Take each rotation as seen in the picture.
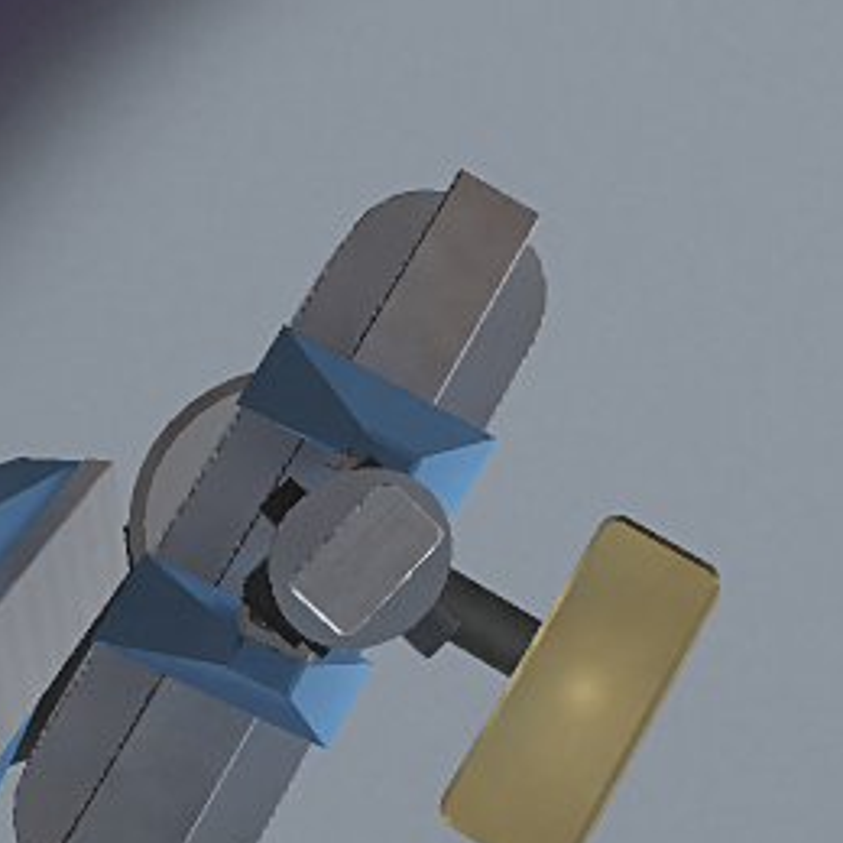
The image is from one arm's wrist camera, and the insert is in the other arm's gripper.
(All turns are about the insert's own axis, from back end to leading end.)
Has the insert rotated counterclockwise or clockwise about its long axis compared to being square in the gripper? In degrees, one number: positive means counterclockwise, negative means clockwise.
-15.3
